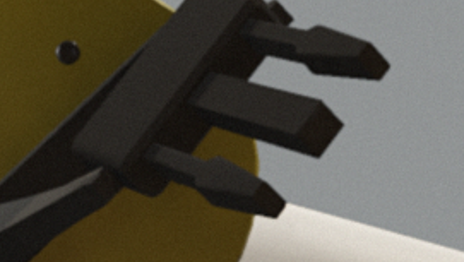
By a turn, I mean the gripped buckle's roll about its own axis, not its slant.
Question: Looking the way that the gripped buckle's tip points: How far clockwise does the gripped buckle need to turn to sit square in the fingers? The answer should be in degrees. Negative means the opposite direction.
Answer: -8.1
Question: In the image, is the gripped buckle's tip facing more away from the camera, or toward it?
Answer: Toward
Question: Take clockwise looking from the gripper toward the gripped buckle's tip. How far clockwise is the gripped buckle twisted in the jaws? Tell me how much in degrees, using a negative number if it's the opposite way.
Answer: +8.1
